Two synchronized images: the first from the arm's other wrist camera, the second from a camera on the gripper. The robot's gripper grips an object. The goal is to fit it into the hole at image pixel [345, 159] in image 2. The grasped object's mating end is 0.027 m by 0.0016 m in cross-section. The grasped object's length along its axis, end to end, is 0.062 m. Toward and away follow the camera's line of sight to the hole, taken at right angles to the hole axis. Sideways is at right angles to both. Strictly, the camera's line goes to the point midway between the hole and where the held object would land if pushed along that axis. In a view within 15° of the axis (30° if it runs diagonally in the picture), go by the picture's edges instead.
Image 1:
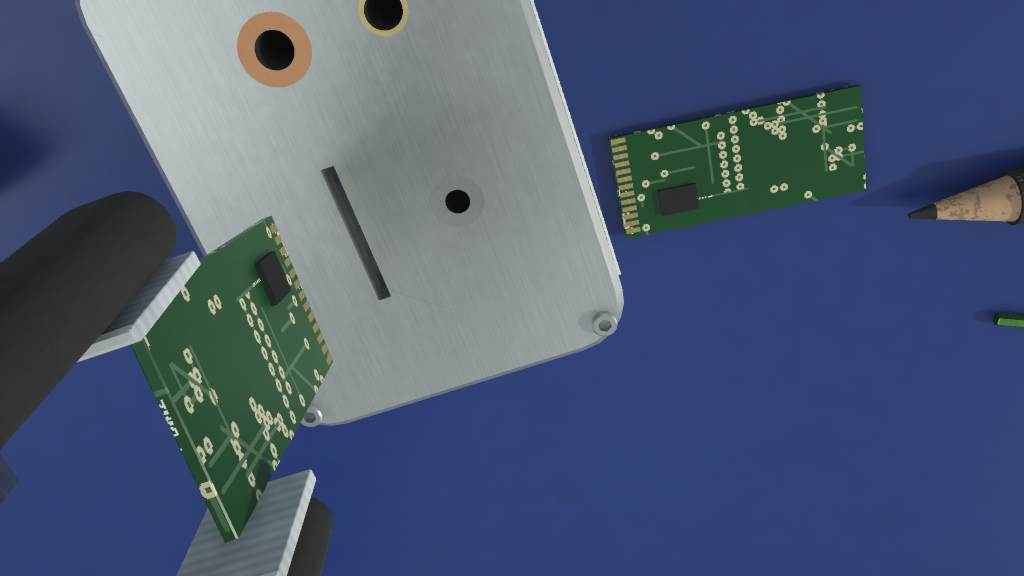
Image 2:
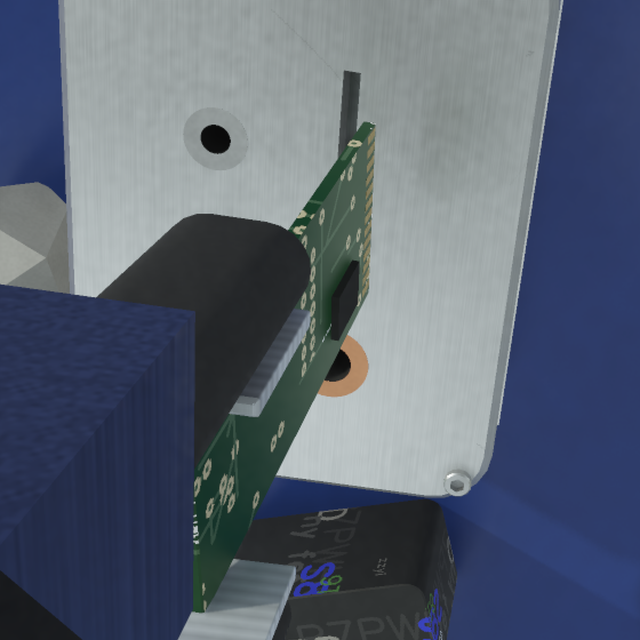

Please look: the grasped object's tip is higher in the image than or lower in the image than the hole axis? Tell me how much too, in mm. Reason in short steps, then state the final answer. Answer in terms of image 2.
Tip at (366, 210), hole at (345, 159)
Gap along the axis ≈ 21.2 mm
Pushed straight in, it lands at (391, 169)
Its miss has a component of 10.0 px toward the bottom of the picture
Scale that way ≈ 6.16 px/mm
Offset = 10.0 / 6.16 = 1.6 mm
Final answer: Lower, 1.6 mm
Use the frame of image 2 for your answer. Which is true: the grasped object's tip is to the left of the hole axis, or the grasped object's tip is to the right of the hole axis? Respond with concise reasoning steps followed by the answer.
Tip at (366, 210), hole at (345, 159)
Gap along the axis ≈ 21.2 mm
Pushed straight in, it lands at (391, 169)
Its miss has a component of 44.6 px to the right
Scale that way ≈ 6.29 px/mm
Offset = 44.6 / 6.29 = 7.1 mm
Final answer: Right
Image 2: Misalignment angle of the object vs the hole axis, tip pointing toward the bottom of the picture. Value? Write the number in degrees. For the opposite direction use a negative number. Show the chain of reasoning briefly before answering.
Tip at (366, 210)
50 mm back along its center line: (234, 436)
If it were straight, that would be at (271, 369)
The difference has a component of 72.6 px toward the bottom of the picture
At about 9.0 px/mm, that's 72.6 / 9.0 = 8.1 mm
Its tail end leans asin(8.1 / 50) = 9° that way, so its tip points toward the top of the picture
Final answer: -9
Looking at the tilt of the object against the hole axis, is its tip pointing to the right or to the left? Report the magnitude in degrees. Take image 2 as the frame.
Right, 6°
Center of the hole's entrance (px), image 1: (356, 235)
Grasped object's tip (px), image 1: (298, 291)
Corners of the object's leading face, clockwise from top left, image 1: (262, 218), (271, 215), (333, 361), (324, 364)
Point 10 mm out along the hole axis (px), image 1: (349, 255)
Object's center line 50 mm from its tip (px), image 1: (211, 391)
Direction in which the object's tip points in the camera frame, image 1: [-0.03, -0.23, 0.97]
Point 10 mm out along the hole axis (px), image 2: (332, 177)
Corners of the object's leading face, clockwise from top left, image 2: (364, 120), (376, 122), (369, 291), (358, 289)
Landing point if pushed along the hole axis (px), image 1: (320, 245)
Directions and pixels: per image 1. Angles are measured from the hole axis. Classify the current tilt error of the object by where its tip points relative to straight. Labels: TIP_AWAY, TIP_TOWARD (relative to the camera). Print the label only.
TIP_AWAY
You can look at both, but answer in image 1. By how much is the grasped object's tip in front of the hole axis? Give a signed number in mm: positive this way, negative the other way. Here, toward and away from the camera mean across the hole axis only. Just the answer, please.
-4.8
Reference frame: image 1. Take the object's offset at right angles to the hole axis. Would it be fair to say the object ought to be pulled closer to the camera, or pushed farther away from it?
pulled
